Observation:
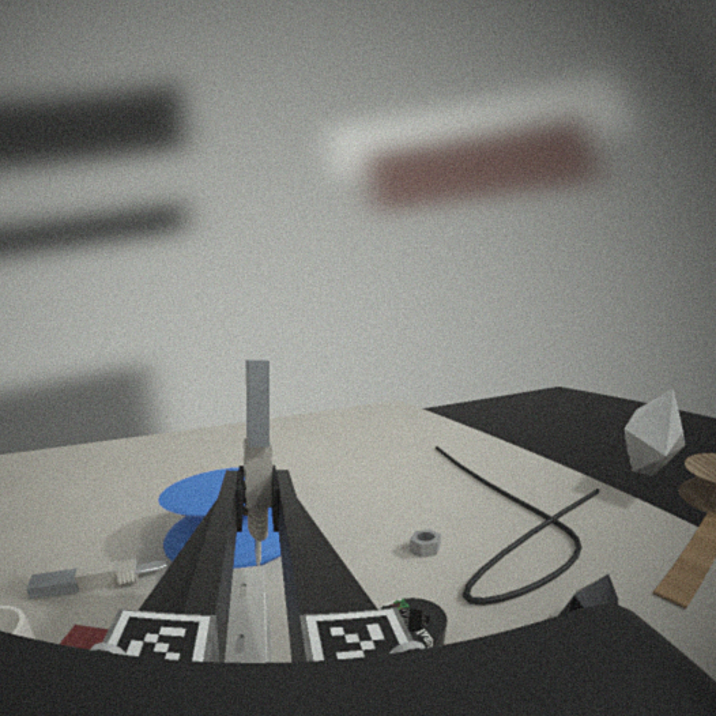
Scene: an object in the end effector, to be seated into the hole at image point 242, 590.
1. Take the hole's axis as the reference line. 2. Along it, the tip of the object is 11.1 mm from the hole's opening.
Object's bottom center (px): (257, 564)
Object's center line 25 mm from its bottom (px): (257, 512)
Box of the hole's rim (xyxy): [238, 583, 246, 597]
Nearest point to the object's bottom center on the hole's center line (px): (238, 569)
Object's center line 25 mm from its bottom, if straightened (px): (249, 512)
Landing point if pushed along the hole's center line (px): (261, 584)
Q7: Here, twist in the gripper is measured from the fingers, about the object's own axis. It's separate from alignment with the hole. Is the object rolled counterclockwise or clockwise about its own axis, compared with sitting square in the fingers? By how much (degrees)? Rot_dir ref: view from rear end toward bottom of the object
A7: 6 degrees counterclockwise
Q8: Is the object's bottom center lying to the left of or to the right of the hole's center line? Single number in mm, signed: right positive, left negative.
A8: 8.5
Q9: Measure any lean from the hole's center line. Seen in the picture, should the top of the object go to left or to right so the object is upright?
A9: left
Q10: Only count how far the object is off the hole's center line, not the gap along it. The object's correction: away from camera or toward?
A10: Toward the camera.
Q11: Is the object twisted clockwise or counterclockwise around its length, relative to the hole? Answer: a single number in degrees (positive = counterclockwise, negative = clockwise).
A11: 6
